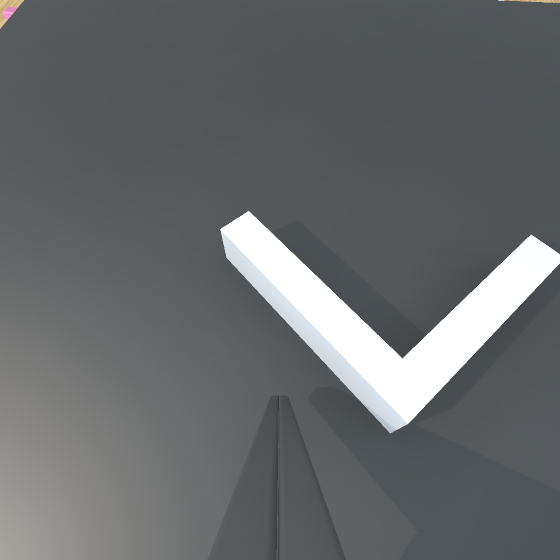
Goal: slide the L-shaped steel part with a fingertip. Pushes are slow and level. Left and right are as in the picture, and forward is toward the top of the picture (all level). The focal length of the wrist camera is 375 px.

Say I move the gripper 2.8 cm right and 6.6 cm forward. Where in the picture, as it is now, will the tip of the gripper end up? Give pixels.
(334, 268)

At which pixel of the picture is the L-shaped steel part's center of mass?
(386, 314)

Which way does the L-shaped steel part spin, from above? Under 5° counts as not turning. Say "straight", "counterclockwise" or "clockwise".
clockwise
